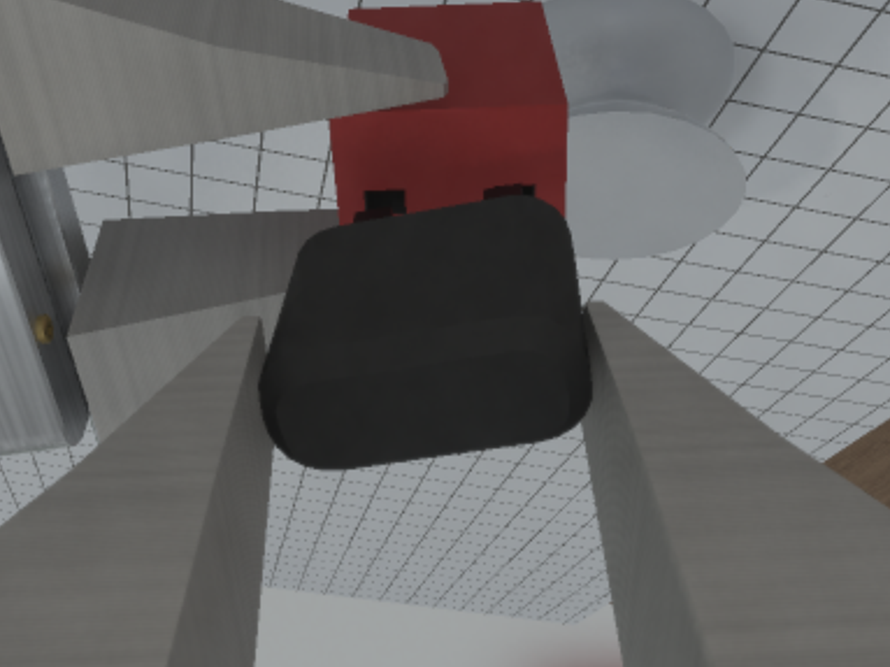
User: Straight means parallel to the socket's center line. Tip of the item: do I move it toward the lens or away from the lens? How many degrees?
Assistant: Toward the lens, 2°

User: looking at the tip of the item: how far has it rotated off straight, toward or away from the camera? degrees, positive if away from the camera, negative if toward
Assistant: +2°

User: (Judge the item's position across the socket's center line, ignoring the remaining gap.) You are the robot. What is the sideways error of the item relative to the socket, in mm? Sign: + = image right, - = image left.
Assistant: -1.7 mm

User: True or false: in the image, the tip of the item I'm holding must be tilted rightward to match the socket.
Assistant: False

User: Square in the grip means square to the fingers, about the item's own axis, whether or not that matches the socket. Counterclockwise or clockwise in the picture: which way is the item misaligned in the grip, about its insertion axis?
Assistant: counterclockwise

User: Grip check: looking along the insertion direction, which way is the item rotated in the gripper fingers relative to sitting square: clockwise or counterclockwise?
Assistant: Counterclockwise

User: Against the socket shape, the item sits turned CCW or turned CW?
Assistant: CCW

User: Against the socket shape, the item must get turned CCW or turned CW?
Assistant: CW
